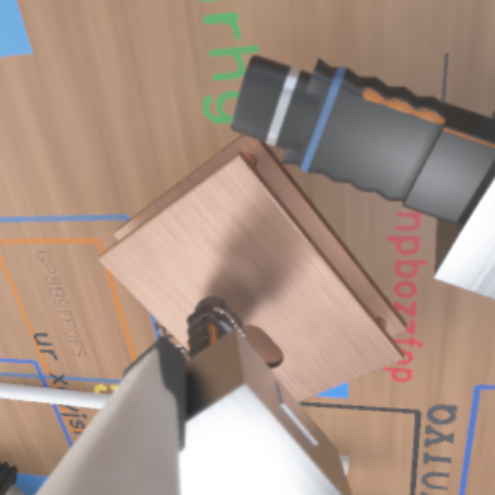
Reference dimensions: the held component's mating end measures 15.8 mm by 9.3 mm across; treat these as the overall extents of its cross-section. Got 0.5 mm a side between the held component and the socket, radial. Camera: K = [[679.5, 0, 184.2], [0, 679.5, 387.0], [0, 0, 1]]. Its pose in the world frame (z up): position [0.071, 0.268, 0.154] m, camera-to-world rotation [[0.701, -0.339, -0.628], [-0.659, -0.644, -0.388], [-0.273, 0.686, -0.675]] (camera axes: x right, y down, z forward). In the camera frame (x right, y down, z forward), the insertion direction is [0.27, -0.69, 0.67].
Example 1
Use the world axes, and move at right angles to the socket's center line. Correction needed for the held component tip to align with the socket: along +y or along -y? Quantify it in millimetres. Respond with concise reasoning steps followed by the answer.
Move right ≈ 12.2 mm, along [0.58, -0.81, 0.00]
Move farther from the camera ≈ 7.2 mm, along [-0.81, -0.58, 0.00]
y: 12.2 × -0.81 + 7.2 × -0.58 = -14.1 mm
So: -y, 14.1 mm
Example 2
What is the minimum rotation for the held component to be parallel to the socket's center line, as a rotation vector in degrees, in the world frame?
[0, -22, 0]
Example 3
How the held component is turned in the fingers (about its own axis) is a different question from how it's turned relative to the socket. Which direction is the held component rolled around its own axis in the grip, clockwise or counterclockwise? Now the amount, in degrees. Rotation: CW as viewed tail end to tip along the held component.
Clockwise, 6 deg
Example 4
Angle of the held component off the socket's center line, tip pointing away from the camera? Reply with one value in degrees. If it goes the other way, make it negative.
18
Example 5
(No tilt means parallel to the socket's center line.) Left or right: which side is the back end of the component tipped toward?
Right
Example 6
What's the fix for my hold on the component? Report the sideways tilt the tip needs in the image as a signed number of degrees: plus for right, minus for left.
12°
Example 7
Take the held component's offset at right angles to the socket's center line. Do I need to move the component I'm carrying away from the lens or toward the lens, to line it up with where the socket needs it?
I need to move it away from the lens.
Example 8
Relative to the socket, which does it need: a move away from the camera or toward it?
away
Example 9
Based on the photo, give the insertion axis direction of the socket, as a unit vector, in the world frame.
[0.00, 0.00, -1.00]
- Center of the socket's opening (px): (258, 347)
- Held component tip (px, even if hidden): (219, 320)
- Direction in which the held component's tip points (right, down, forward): [-0.01, -0.51, 0.86]
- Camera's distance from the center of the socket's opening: 18.7 cm
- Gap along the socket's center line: 2.7 mm
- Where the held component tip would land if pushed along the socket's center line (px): (221, 313)
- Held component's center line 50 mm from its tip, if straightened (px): (163, 464)
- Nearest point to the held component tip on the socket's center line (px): (256, 353)
